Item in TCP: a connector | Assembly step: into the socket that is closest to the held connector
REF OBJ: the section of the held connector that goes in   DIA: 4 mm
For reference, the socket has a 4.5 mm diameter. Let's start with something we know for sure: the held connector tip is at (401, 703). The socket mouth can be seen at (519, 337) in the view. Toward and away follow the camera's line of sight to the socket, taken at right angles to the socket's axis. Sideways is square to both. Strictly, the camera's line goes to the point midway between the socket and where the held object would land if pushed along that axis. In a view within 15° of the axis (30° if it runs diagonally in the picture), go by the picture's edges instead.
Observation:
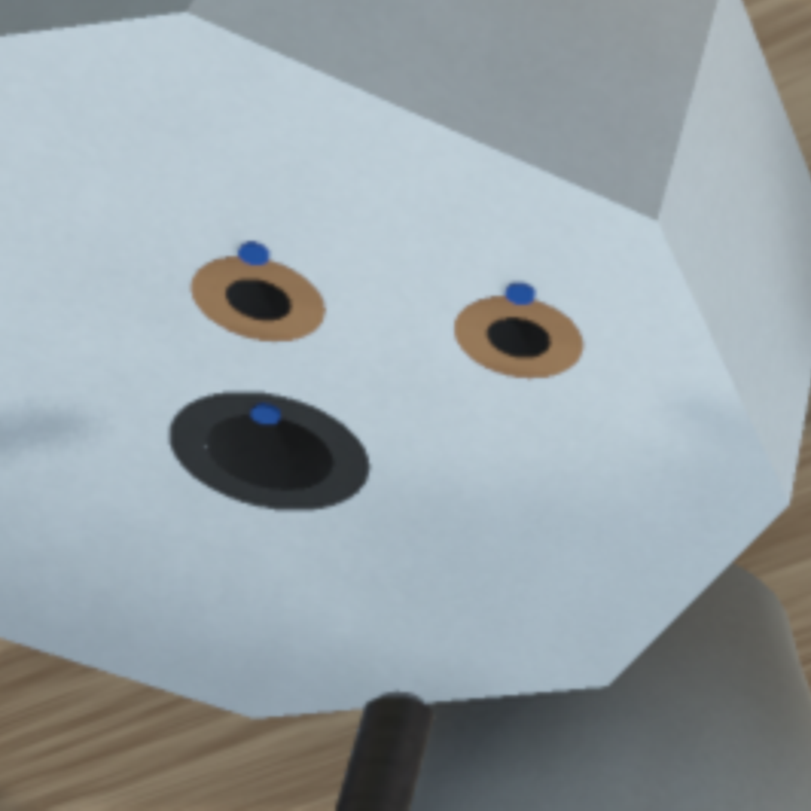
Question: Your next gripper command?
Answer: Swing the connector's back end 3 deg left, pivoting on its leading end. Shift the connector 1 mm away from the camera. Then push it straight in.

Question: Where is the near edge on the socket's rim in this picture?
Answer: (525, 318)

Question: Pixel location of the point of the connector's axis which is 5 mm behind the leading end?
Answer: (378, 787)

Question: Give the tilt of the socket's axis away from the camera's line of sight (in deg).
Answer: 53 deg

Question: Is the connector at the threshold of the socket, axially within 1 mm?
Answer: No

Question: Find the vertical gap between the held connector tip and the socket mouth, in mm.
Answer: 28 mm

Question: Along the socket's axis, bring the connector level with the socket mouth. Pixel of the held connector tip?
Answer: (522, 333)
